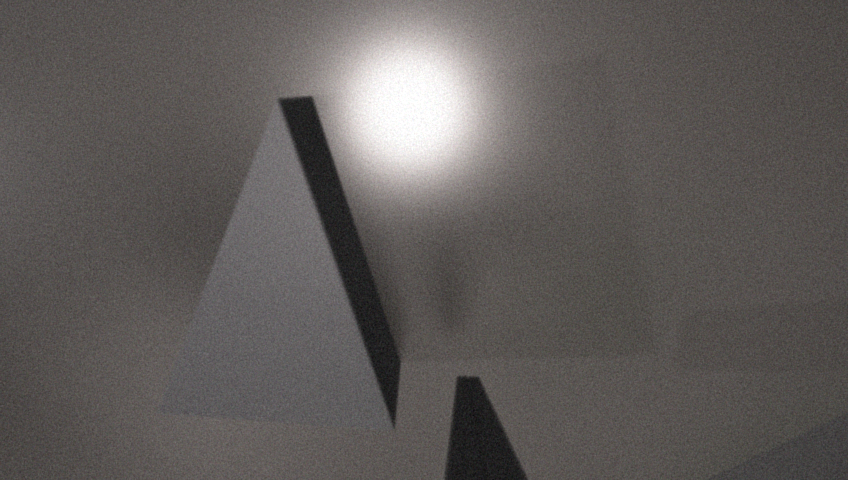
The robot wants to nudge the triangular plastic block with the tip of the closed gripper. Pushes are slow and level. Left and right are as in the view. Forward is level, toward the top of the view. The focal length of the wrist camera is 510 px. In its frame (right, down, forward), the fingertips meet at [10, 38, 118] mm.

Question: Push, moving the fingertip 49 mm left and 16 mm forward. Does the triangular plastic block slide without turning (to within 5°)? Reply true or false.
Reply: false

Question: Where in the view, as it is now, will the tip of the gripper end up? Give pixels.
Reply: [249, 342]

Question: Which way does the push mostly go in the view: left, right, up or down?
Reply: left
